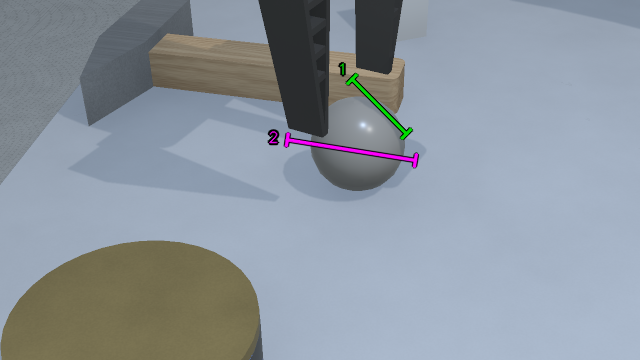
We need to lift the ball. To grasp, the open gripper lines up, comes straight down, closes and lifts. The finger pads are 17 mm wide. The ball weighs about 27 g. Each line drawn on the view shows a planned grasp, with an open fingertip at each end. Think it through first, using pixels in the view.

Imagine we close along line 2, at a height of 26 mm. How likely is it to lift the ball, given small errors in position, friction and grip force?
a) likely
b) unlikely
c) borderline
Open fingertips: [287, 139] and [415, 160]
Way in: clear.
The fingers overlap it by 18 mm from their tips.
Width at the pads: 42 mm
Once gripped, the pads press on it about 15° from head-on.
Weight: about 27 g
Center of mass: [357, 143], 12 mm horizontally from the middle of where it's gripped
The pads can hold that.
Answer: a
